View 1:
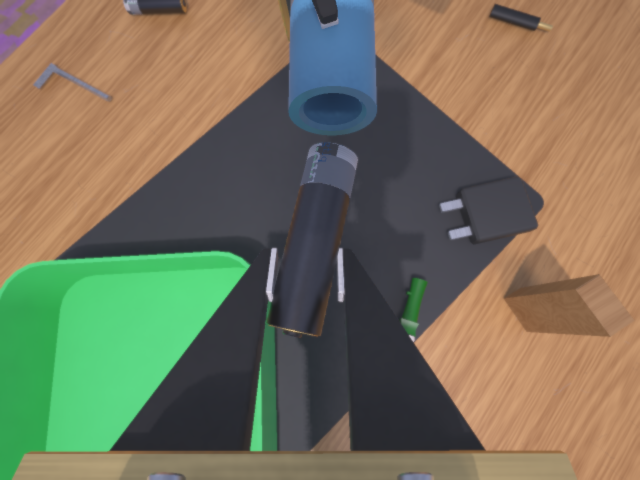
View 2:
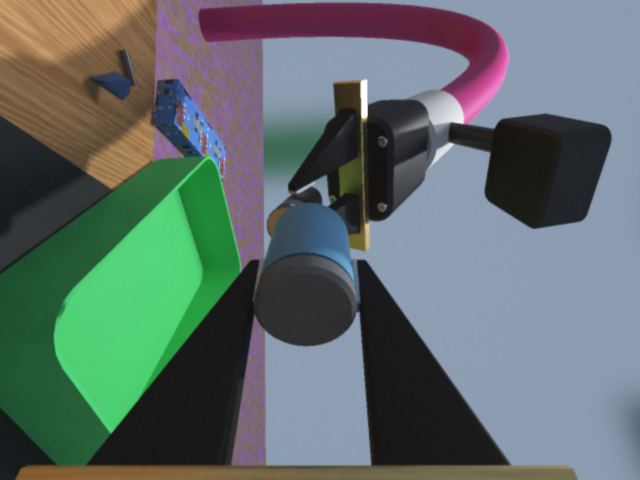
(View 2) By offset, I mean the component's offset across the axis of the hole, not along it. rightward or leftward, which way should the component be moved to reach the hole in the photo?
rightward

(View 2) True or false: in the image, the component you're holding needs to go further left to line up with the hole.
False

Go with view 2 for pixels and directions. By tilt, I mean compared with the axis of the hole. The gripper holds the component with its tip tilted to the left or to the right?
The tip is tilted to the left.

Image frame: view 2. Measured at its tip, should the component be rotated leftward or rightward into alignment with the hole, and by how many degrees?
Rightward, 7.0°

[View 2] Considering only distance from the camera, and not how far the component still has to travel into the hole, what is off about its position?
It is too far from the camera

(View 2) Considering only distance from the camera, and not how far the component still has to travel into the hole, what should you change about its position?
Move it closer to the camera

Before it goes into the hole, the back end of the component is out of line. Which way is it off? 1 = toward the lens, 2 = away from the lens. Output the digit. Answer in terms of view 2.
2
